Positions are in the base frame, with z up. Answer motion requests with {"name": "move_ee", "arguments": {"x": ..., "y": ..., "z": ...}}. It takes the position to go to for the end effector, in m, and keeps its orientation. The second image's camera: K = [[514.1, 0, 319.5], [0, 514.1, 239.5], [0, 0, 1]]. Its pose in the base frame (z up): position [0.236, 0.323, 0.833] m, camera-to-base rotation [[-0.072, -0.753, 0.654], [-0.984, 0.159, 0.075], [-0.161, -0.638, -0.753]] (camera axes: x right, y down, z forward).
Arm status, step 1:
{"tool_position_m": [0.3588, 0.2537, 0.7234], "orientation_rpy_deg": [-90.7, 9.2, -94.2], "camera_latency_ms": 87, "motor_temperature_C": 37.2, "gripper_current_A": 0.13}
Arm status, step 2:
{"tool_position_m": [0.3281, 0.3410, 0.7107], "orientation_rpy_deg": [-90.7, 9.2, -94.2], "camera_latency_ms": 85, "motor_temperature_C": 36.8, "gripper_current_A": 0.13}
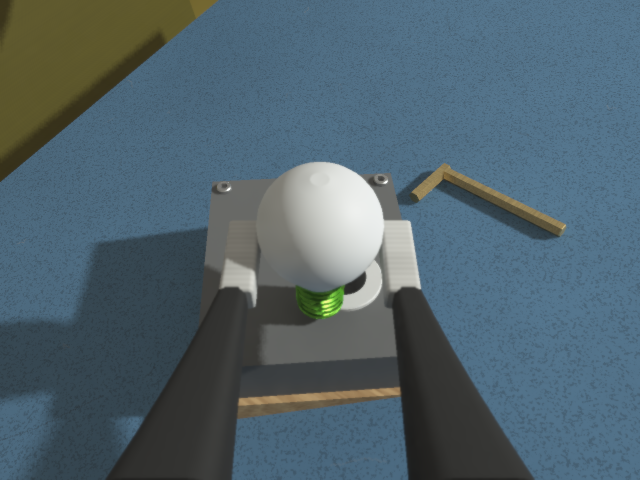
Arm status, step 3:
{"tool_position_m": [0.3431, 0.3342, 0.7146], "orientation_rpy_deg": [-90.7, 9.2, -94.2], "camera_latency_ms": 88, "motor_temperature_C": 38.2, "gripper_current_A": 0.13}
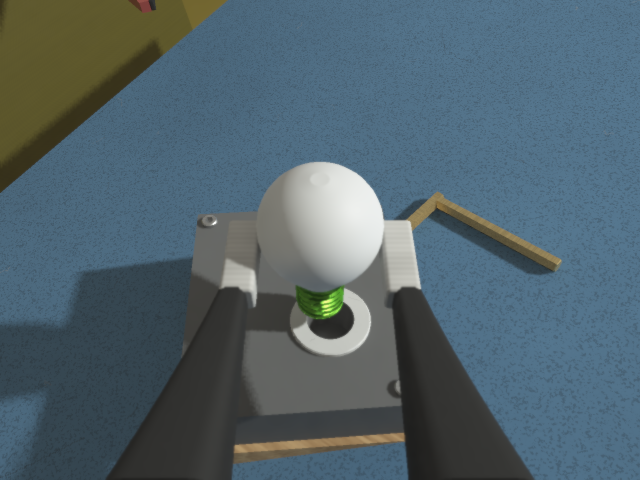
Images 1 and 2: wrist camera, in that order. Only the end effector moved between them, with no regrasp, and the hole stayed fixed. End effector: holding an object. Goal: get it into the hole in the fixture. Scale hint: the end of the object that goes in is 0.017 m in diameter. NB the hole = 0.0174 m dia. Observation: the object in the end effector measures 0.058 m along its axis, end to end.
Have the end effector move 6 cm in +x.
{"name": "move_ee", "arguments": {"x": 0.4031, "y": 0.3342, "z": 0.7146}}
